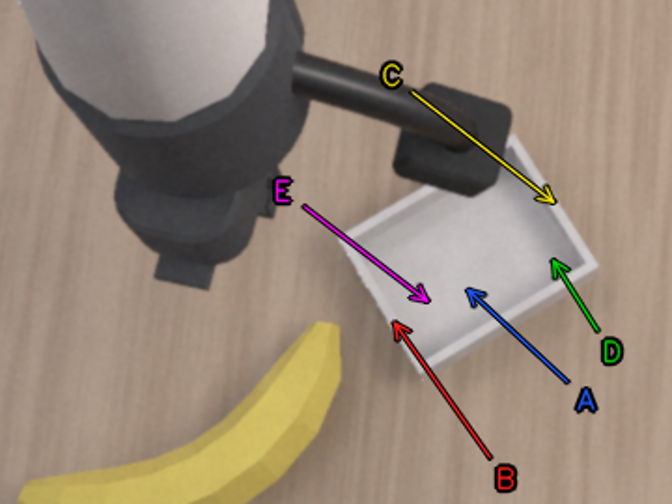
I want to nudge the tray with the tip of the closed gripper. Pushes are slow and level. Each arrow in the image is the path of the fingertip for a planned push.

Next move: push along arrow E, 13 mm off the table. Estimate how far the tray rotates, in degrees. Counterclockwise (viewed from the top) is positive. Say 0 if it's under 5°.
33

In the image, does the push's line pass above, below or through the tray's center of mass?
Below it

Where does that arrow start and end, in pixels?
From (304, 206) to (427, 300)
